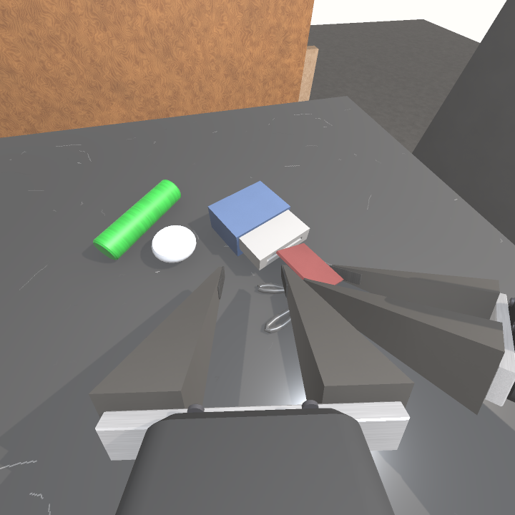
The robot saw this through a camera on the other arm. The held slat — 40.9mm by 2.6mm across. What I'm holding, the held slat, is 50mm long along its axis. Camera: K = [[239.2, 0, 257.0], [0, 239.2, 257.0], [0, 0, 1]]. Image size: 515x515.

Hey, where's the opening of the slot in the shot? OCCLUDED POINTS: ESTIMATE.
(285, 248)

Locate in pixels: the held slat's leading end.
(290, 247)

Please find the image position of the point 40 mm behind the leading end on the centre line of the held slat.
(322, 278)

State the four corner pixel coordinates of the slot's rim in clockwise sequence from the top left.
(267, 259), (302, 236), (301, 239), (267, 261)

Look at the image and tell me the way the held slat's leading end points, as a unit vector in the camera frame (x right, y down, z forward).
[-0.62, -0.66, 0.42]

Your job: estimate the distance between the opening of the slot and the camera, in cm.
21.8 cm

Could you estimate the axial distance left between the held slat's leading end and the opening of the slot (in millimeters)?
2 mm

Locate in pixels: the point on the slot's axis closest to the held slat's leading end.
(286, 250)

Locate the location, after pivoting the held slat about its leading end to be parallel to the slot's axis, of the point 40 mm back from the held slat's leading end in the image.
(322, 278)

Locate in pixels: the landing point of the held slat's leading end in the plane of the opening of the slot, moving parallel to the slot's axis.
(289, 246)

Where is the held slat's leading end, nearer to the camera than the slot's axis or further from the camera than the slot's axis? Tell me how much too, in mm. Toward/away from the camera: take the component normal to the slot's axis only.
Unclear from this view: somewhere between 2 mm nearer and 9 mm further. A closer look or another angle would help.

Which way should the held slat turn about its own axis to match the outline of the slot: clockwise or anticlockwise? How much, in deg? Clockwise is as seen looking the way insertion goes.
anticlockwise, 26°

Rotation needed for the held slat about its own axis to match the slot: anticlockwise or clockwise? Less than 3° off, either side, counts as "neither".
anticlockwise

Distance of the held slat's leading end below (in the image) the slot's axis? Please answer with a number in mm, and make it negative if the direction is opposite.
-4
